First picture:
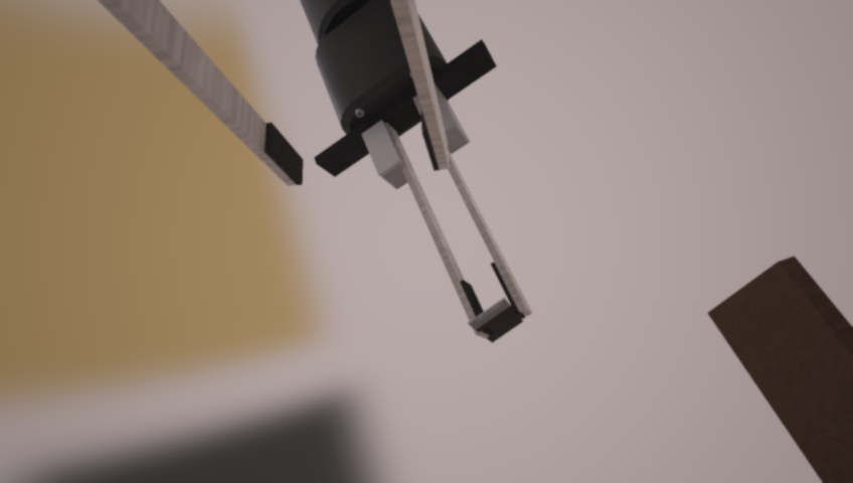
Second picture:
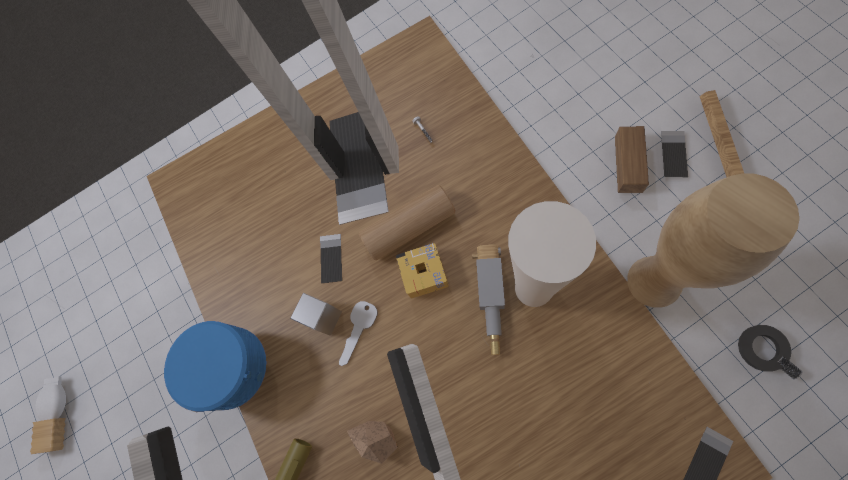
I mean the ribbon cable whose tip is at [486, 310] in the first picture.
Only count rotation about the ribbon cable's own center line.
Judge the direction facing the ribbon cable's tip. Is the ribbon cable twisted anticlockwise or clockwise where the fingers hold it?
Anticlockwise

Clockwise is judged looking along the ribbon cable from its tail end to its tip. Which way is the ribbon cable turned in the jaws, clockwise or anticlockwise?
Clockwise

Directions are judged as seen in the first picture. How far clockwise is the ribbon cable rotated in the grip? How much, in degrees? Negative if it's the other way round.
-8.3

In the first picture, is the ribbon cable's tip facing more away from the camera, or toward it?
Toward

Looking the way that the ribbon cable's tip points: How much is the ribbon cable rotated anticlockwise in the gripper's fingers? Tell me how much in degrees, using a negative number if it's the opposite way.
-8.3
